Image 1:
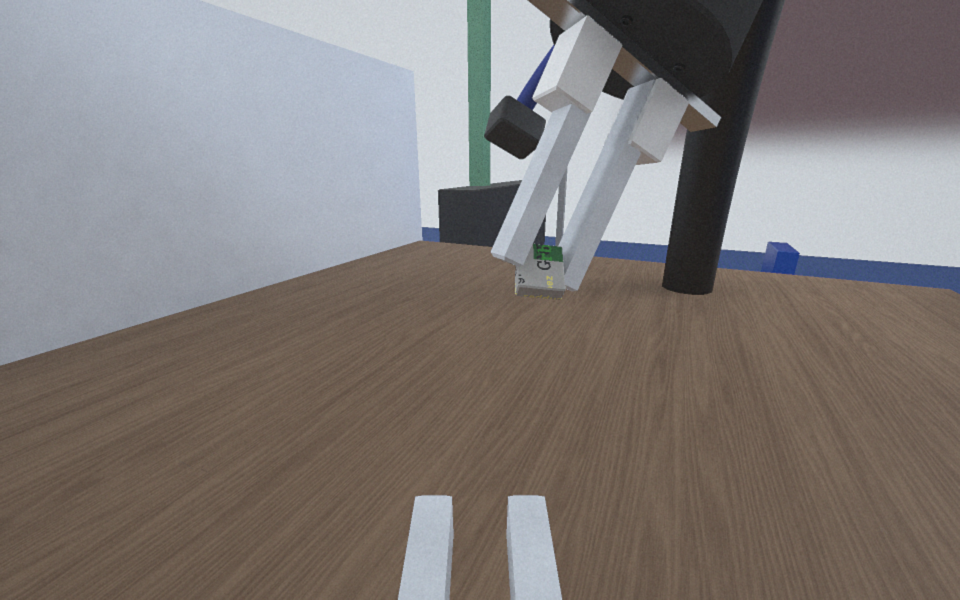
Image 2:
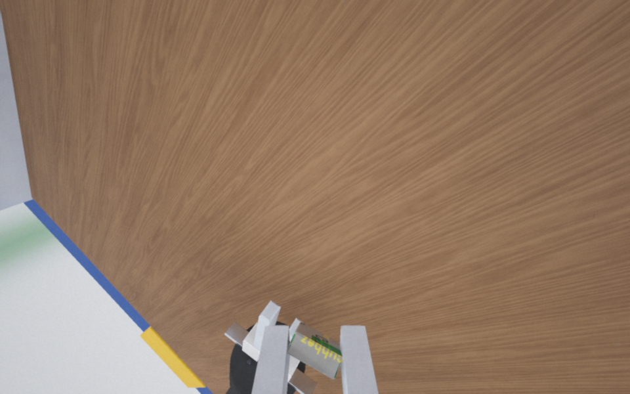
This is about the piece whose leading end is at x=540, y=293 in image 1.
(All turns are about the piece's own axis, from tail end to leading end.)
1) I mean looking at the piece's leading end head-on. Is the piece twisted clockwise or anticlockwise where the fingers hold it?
anticlockwise
